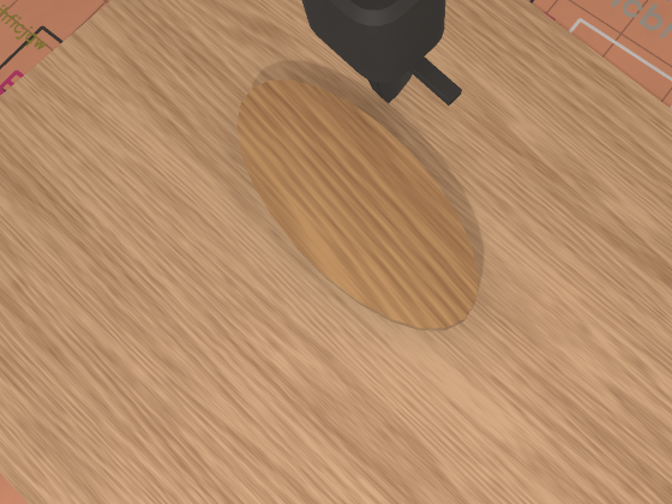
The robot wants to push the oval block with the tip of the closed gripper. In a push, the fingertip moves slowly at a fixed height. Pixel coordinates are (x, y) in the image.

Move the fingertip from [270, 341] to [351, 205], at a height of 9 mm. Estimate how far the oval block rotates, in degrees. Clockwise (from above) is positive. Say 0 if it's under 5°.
0
